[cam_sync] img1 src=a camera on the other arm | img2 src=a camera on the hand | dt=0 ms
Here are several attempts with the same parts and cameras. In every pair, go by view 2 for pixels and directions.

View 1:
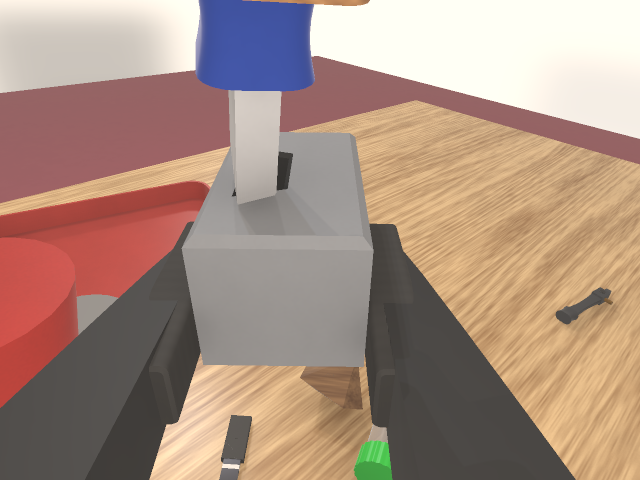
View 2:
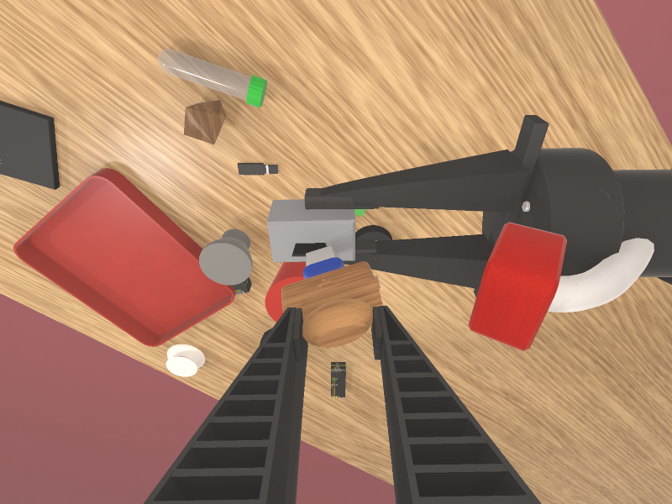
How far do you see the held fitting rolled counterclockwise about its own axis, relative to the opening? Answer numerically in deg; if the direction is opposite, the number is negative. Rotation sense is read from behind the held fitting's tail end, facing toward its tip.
13
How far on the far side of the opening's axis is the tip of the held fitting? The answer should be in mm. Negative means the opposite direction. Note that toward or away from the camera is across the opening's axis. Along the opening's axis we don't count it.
1.2
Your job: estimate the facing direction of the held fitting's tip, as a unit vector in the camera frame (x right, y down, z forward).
[-0.17, -0.51, 0.85]

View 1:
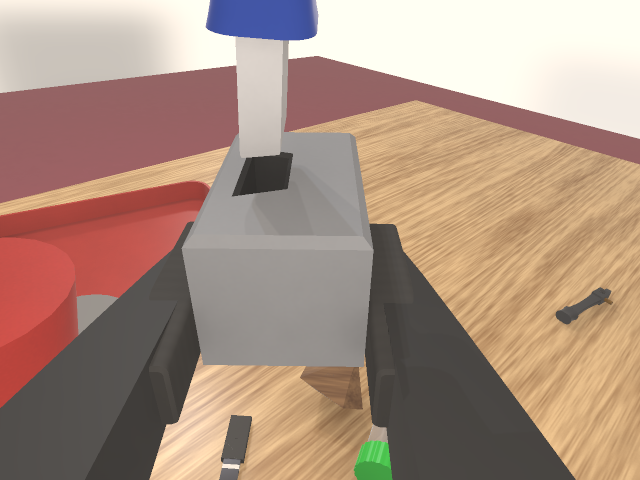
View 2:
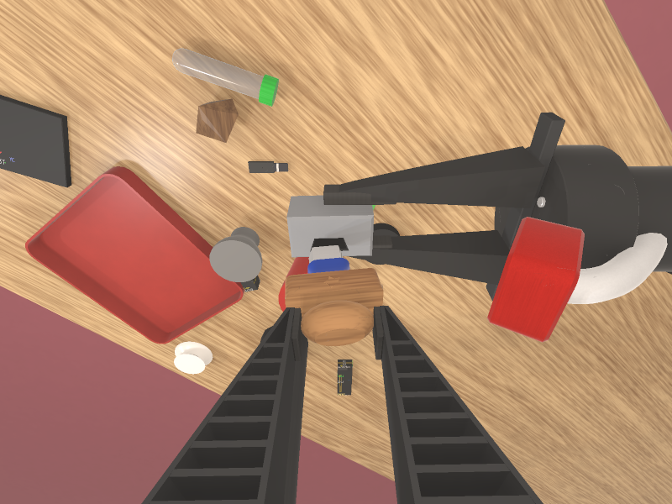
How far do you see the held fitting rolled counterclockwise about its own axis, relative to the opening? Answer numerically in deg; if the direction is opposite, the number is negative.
0
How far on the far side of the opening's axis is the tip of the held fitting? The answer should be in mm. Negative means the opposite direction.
0.1
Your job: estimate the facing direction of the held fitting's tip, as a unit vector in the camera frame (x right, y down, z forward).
[-0.12, -0.54, 0.84]

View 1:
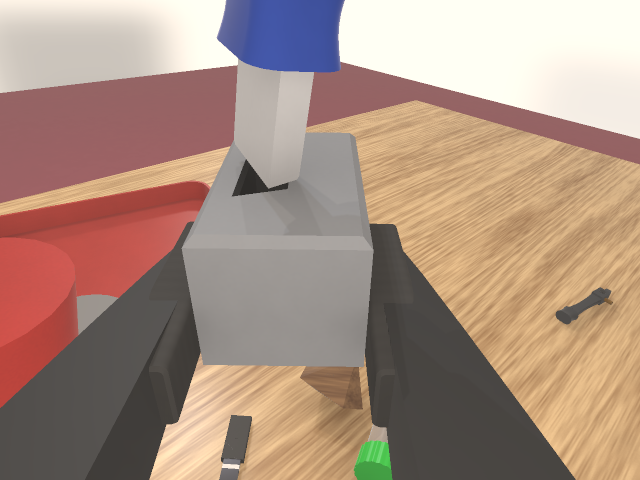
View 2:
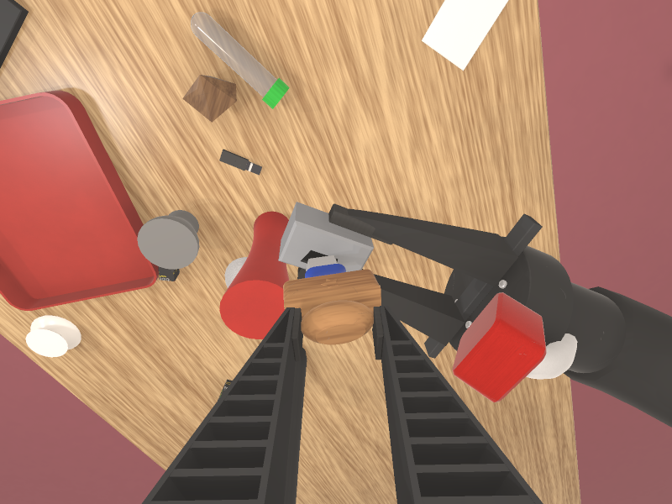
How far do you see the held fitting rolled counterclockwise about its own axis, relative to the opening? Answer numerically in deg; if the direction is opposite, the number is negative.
27
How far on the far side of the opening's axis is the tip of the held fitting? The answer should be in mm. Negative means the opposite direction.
-0.1
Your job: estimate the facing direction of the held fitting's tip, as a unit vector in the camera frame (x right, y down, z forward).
[-0.15, -0.42, 0.89]
